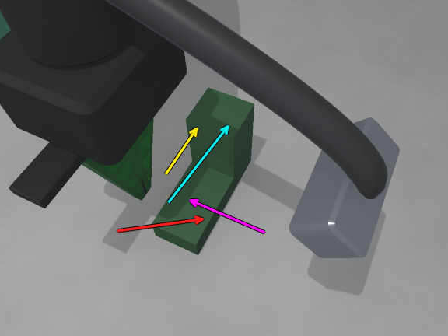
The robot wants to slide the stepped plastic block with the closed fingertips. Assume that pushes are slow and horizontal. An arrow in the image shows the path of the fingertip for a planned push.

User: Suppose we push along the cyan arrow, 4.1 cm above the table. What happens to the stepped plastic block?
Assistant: It slides along with almost no turn.
